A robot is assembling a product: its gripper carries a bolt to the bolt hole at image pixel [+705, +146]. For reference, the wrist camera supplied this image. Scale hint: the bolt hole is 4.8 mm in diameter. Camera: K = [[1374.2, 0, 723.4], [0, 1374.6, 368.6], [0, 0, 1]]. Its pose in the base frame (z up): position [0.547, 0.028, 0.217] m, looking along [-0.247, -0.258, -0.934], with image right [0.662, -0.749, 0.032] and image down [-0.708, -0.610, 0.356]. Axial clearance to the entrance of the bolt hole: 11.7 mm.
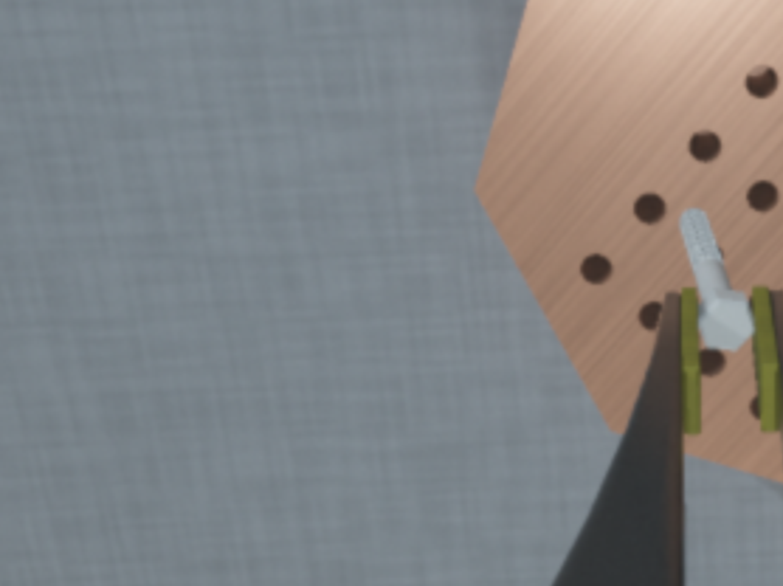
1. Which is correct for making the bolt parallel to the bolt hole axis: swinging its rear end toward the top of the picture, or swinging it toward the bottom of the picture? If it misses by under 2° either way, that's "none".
up

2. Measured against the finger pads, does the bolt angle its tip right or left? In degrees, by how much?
left, 6°

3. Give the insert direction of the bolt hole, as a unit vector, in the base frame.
[0.00, 0.00, -1.00]

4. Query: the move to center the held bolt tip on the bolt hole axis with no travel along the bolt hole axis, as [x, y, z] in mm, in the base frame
[7.1, 3.8, 0.0]

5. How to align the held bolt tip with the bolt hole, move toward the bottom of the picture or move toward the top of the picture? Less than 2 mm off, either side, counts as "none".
up

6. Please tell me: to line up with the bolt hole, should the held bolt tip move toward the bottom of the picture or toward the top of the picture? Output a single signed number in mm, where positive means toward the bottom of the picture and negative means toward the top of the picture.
-8

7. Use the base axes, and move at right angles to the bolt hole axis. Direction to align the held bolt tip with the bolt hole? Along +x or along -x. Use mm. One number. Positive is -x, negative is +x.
-7

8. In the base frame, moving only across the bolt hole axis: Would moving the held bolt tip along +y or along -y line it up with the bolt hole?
+y

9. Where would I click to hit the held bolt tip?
[693, 221]

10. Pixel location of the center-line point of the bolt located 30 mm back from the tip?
[724, 315]

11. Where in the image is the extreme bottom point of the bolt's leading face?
[693, 234]

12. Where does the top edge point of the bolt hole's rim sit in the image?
[705, 129]

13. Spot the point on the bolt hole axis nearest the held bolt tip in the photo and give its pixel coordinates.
[706, 164]

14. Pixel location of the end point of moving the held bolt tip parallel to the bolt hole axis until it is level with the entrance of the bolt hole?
[692, 200]
